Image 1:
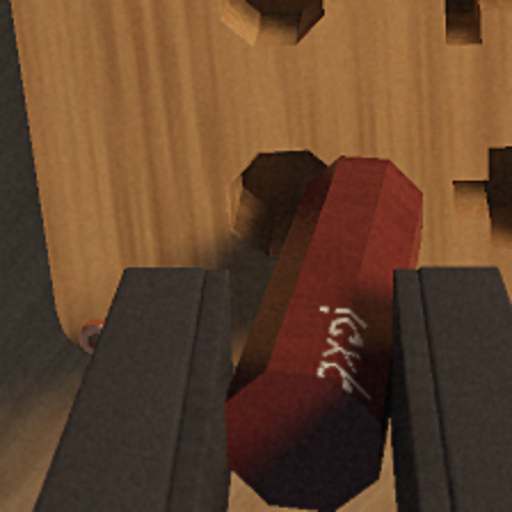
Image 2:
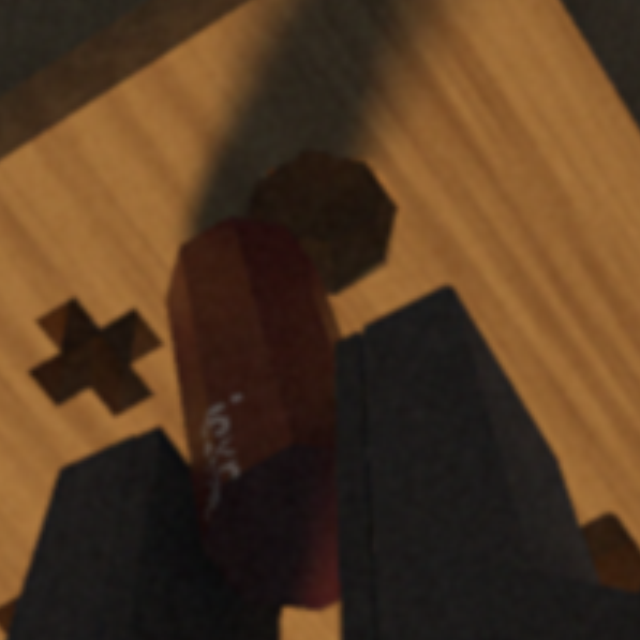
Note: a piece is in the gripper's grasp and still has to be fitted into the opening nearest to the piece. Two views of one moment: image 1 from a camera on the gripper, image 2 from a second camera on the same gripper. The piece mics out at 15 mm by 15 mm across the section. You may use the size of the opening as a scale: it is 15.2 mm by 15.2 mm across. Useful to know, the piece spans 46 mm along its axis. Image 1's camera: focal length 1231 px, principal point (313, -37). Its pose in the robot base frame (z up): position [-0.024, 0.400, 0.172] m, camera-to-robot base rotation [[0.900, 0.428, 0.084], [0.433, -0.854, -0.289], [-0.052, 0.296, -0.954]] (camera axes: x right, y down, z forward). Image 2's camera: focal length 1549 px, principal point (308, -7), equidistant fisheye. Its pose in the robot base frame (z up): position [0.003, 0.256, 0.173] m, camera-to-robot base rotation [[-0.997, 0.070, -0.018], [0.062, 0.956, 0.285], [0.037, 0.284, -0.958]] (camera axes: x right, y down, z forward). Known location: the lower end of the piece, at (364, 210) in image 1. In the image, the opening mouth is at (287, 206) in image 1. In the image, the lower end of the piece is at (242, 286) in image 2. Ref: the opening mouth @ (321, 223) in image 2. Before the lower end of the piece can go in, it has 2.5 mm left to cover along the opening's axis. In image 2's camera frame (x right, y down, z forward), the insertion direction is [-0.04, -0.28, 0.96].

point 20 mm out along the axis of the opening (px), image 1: (275, 289)
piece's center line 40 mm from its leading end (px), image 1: (311, 400)
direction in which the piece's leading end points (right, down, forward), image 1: [0.17, -0.28, 0.94]
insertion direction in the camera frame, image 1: [0.05, -0.30, 0.95]
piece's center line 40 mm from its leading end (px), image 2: (295, 488)
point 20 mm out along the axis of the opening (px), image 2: (330, 314)
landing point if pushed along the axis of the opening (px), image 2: (242, 275)
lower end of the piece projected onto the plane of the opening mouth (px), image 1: (364, 201)
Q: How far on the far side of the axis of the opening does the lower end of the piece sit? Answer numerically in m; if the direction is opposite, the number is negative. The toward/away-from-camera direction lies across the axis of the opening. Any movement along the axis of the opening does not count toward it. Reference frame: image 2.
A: 0.0056
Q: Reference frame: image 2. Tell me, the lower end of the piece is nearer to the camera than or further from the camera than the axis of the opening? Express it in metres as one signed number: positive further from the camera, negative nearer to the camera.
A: 0.0056
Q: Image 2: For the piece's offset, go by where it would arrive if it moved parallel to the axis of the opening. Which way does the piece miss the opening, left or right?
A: left
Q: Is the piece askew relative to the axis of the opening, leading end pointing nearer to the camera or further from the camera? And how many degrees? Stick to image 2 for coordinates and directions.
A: further, 2.5°
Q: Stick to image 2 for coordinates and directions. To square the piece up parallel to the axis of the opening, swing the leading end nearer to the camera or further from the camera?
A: nearer
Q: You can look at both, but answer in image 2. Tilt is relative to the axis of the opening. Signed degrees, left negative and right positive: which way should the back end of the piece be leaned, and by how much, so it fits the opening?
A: -6.4°
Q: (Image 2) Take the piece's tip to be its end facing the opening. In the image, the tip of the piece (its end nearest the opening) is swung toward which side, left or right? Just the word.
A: left
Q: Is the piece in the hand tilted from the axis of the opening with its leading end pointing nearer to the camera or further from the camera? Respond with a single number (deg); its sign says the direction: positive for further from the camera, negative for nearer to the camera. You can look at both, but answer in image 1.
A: 0.2
